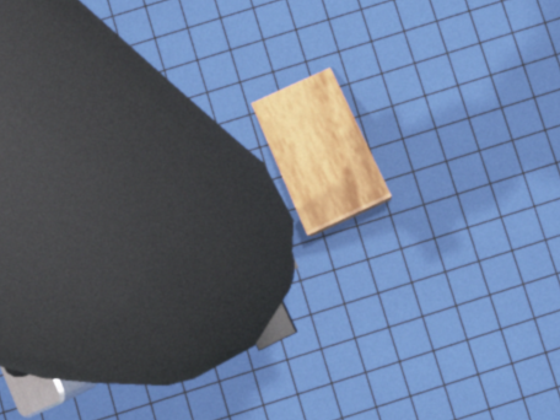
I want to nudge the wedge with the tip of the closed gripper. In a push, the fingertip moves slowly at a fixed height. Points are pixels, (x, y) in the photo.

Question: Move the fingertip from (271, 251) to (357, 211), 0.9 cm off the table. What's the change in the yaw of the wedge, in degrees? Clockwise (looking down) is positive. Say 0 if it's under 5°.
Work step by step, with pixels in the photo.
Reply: In the photo, it goes mostly right.
The center of mass is at (328, 168).
The push's line passes below the center of mass.
Pushing right, below the center of mass, turns it counterclockwise.
Answer: -36
